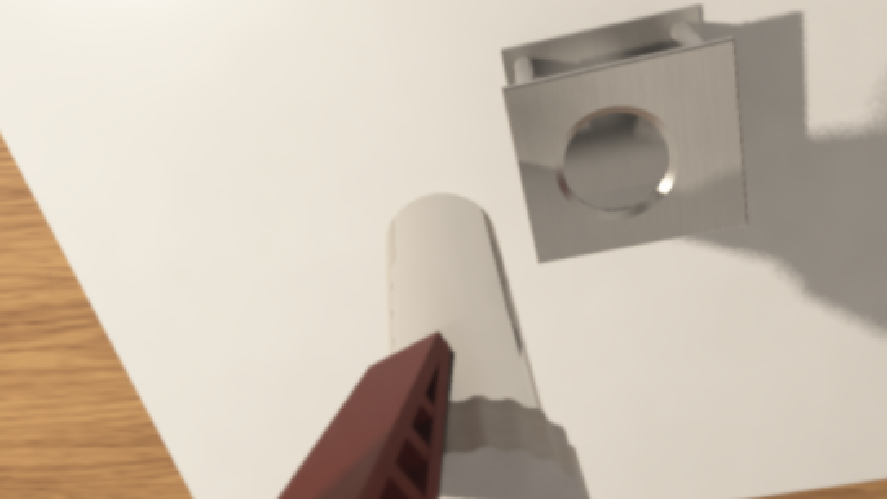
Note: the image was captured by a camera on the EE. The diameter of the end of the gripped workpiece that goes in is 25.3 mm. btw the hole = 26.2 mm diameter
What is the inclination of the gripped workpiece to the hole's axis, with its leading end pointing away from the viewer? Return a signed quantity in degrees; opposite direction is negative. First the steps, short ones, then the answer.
If it were straight, the gripped workpiece would be seen about 27° from end-on
It's seen about 29° from end-on
Its back end leans 29 - 27 = 2° away from the viewer, so its leading end points toward the viewer
Answer: -2
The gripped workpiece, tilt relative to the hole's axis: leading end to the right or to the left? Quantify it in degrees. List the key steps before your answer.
Leading end at (440, 241)
50 mm back along its center line: (459, 376)
If it were straight, that would be at (424, 369)
The difference has a component of 32.9 px to the right
At about 5.64 px/mm, that's 32.9 / 5.64 = 5.8 mm
Its back end leans asin(5.8 / 50) = 7° that way, so its leading end points to the left
Answer: 7 deg left
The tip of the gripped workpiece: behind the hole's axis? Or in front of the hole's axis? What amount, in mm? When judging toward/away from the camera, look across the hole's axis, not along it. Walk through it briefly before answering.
Leading end at (440, 241), hole at (616, 164)
Gap along the axis ≈ 25.9 mm
Pushed straight in, it lands at (446, 196)
Its miss has a component of 12.2 px away from the viewer
Scale that way ≈ 3.68 px/mm
Offset = 12.2 / 3.68 = 3.3 mm
Answer: 3.3 mm behind
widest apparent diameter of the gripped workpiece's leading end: 100 px
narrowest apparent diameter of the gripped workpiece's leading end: 87 px
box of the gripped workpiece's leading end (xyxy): [391, 196, 490, 284]
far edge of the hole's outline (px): (618, 212)
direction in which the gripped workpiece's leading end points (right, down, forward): [-0.08, -0.51, 0.86]
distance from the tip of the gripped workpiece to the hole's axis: 43.2 mm
